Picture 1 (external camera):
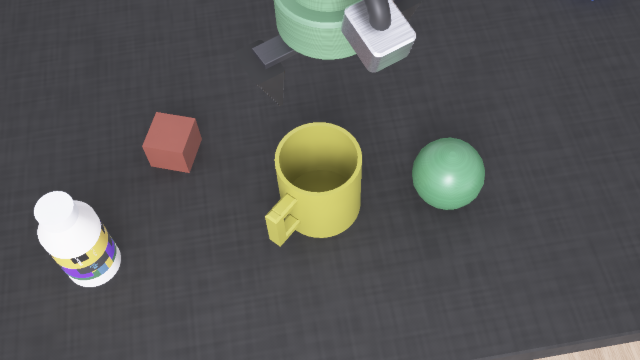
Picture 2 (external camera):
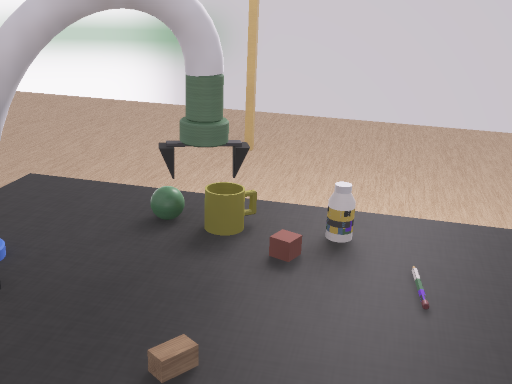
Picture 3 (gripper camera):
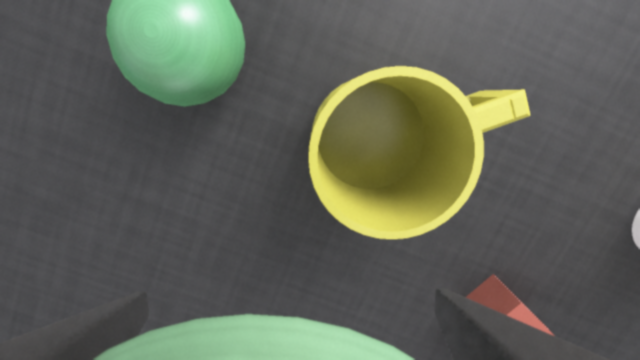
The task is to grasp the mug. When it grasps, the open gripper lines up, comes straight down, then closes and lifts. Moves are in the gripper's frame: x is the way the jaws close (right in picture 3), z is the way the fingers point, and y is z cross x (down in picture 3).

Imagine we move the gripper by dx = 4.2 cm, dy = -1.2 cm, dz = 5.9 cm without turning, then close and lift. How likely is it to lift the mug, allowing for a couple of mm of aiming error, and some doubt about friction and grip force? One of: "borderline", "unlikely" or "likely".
borderline

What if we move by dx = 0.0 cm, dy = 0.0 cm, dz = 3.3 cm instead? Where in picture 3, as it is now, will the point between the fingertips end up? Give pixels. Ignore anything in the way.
[297, 258]

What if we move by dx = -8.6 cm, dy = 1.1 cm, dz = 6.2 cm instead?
[138, 255]

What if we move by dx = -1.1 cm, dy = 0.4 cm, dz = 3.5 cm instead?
[273, 265]

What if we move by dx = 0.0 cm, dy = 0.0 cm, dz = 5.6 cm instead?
[299, 238]
